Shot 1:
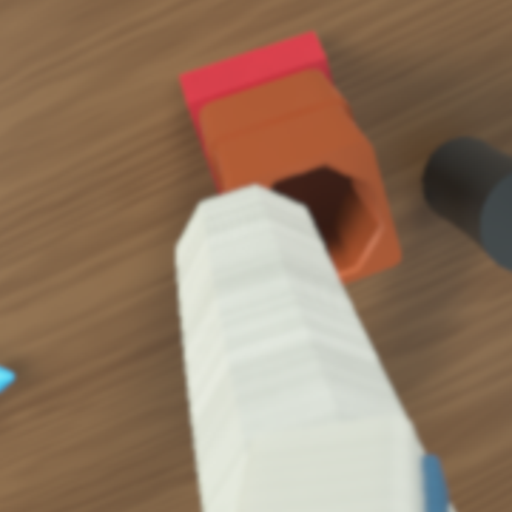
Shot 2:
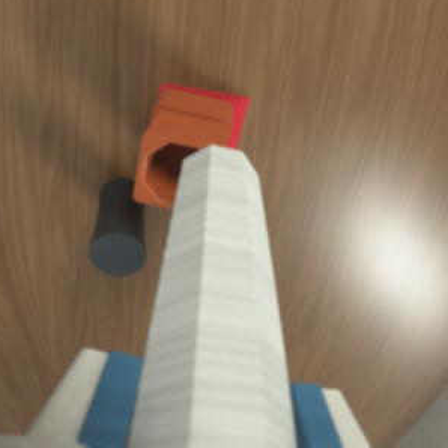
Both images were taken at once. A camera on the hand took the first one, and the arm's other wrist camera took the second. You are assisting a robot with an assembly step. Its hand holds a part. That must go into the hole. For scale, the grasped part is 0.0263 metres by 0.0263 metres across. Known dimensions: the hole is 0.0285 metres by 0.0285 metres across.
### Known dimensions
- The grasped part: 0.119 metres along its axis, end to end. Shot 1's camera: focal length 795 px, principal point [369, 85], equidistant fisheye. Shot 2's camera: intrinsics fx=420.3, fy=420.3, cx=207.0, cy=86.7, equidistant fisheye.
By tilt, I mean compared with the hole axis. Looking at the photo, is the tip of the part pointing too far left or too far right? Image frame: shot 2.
It's pointing too far left.
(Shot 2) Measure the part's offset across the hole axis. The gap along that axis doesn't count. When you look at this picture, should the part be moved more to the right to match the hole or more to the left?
left
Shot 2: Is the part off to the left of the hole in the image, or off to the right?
It's off to the right.
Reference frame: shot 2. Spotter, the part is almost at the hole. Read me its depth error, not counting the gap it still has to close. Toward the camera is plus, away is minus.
+16.2 mm
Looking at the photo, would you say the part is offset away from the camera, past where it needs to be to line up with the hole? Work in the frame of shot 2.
No
